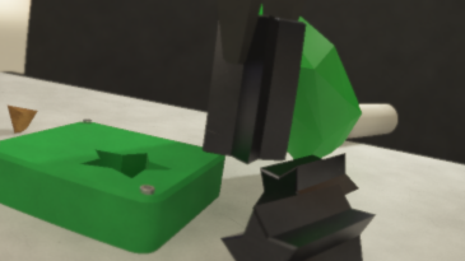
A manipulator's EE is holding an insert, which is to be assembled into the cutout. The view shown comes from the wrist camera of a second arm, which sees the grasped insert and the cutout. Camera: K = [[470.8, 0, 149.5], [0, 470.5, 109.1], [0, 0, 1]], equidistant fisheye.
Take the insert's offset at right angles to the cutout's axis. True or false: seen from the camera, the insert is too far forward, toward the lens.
True
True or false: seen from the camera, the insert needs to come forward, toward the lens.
False
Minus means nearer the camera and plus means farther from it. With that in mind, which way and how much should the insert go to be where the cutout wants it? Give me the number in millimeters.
+16.6 mm
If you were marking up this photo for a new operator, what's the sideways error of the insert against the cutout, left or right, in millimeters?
Right, 40.0 mm
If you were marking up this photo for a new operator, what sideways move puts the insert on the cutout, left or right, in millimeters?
Left, 40.0 mm
